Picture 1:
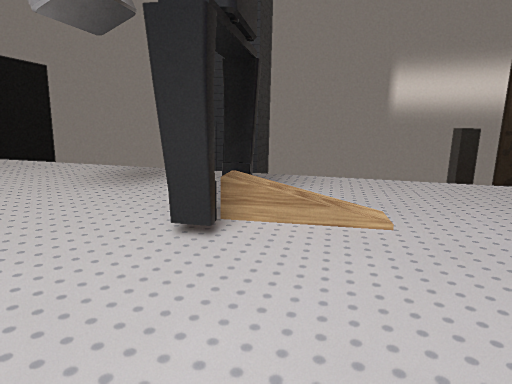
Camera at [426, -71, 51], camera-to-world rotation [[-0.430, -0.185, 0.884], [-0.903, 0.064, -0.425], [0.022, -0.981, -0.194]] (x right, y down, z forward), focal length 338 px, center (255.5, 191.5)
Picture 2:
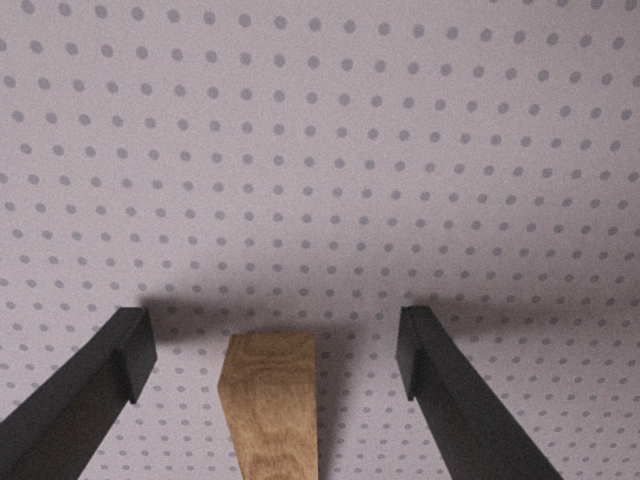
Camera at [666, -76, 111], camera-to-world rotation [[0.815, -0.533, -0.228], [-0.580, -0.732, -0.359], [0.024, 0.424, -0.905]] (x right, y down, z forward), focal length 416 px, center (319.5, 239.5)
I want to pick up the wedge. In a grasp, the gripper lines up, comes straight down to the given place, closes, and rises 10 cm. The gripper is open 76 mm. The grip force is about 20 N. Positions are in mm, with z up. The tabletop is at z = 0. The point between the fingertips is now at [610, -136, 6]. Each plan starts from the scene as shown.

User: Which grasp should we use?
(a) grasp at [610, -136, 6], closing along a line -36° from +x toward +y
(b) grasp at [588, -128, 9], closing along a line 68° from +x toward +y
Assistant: (a)

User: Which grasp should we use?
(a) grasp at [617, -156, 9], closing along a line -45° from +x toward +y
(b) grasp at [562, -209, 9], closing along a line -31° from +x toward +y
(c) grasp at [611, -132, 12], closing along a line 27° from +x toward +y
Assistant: (a)

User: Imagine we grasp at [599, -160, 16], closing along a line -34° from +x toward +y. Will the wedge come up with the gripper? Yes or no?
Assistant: Yes

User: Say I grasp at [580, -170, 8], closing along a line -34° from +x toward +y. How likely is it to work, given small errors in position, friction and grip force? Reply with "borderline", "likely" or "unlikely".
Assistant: likely

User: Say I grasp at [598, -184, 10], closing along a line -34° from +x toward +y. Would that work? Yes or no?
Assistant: Yes

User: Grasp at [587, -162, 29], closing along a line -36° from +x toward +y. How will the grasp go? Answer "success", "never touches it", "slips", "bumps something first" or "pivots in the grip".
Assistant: never touches it

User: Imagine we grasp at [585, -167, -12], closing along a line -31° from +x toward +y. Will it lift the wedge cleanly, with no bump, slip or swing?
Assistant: No.
